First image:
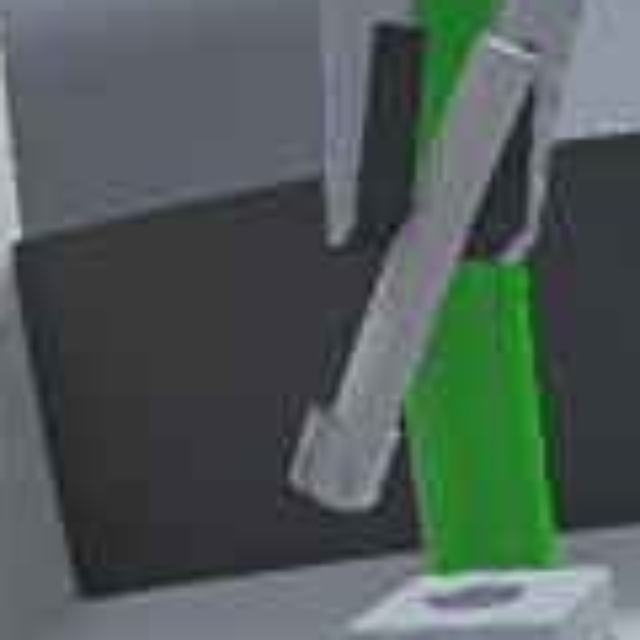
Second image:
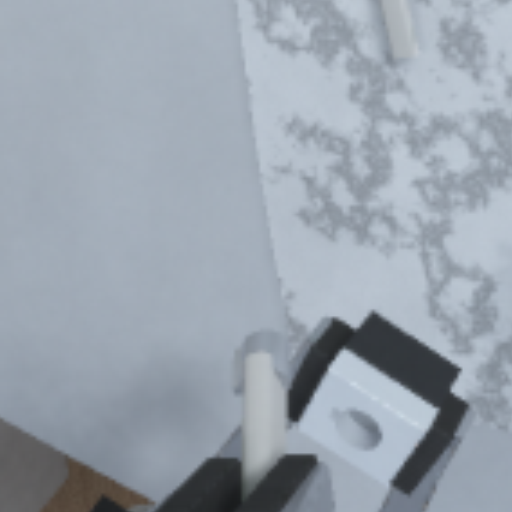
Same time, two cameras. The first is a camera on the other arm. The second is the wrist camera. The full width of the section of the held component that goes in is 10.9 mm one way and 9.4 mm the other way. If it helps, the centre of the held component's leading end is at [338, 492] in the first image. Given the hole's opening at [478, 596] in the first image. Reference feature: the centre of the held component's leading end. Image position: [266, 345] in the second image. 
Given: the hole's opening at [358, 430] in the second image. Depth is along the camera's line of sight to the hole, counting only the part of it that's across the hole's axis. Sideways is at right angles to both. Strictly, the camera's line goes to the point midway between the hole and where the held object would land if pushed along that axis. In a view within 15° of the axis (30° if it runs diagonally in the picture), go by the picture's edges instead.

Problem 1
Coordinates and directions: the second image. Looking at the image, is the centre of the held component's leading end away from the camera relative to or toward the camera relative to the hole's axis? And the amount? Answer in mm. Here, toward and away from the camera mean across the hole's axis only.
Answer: 13.5 mm toward
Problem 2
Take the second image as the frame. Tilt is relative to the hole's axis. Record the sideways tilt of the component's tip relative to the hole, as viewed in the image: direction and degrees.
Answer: Left, 29°
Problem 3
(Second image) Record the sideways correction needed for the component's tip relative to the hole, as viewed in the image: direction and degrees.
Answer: Right, 29°
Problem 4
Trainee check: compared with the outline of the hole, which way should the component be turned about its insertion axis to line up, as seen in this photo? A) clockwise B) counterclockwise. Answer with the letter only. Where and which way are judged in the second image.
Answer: A
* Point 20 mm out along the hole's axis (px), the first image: [456, 411]
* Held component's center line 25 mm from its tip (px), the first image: [404, 302]
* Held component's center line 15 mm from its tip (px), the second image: [265, 409]
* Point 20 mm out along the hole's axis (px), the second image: [318, 493]
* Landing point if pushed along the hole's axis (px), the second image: [288, 319]
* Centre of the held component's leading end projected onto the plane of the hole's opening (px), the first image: [349, 569]
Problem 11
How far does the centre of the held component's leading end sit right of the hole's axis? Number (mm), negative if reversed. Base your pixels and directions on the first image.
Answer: -14.4
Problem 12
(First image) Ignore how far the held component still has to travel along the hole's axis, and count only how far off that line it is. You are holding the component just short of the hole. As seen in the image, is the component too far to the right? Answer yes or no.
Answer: No
